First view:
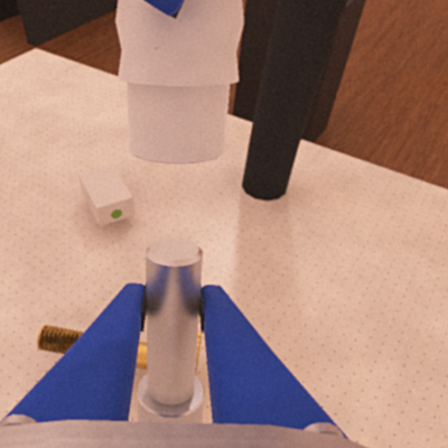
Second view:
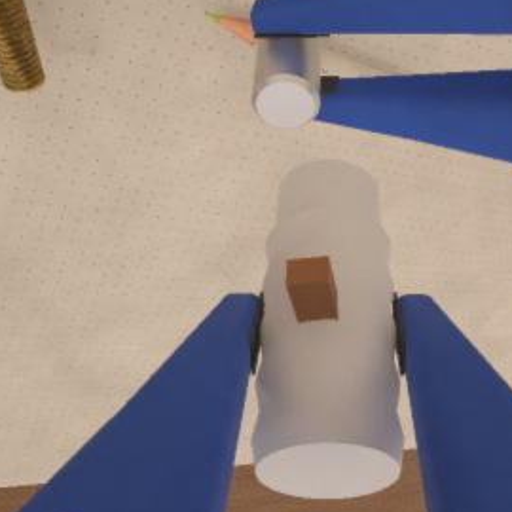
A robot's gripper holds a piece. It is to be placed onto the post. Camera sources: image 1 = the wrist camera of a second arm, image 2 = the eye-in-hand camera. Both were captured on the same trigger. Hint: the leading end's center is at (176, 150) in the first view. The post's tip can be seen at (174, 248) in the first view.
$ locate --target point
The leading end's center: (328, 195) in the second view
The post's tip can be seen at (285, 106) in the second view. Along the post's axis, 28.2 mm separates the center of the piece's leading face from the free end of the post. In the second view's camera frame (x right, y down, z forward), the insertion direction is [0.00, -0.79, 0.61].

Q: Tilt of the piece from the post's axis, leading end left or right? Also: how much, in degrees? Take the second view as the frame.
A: 0°
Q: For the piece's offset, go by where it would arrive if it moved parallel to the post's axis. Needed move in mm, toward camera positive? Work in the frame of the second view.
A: -2 mm
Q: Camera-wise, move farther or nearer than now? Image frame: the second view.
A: Farther
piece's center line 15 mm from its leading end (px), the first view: (178, 72)
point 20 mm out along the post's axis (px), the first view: (176, 174)
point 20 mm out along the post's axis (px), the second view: (281, 169)
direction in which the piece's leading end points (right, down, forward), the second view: [-0.01, -0.79, 0.61]
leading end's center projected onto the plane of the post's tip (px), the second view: (329, 102)
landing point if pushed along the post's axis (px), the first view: (173, 266)
